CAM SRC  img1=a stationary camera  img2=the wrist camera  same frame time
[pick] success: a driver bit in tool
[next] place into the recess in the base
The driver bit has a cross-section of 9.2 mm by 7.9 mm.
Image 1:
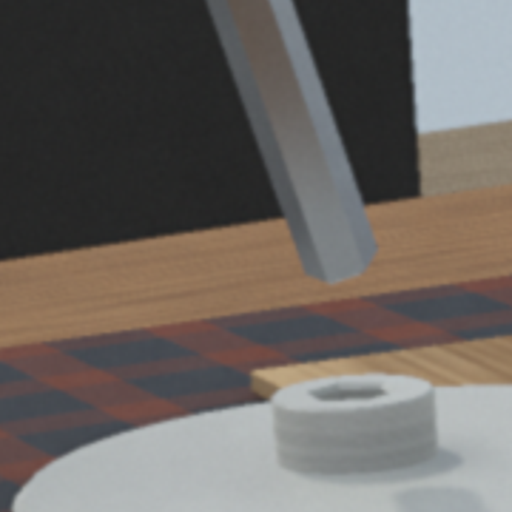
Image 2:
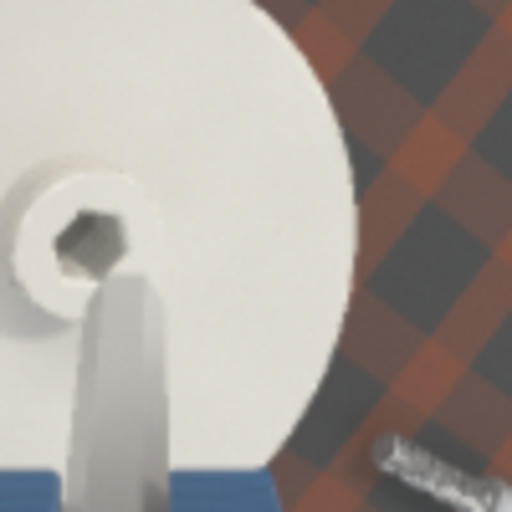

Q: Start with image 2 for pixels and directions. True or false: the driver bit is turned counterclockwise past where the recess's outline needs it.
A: True

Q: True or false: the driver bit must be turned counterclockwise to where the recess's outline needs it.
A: False

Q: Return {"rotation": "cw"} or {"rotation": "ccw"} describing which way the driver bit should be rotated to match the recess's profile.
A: {"rotation": "cw"}

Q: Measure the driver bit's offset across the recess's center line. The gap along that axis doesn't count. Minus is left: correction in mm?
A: 2 mm

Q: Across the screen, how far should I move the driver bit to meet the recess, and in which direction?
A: 2 mm to the right

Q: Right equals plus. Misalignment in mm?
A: -2 mm

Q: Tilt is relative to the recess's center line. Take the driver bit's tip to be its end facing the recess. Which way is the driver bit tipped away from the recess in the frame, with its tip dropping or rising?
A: dropping

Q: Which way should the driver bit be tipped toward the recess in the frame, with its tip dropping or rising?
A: rising

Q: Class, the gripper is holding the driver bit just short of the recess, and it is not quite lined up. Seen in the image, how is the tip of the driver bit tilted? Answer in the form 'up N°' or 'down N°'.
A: down 5°

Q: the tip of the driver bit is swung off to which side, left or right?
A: right

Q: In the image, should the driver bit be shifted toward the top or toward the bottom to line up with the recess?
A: Toward the top

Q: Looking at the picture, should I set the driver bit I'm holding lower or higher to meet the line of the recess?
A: higher

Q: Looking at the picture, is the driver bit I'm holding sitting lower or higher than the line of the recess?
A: lower
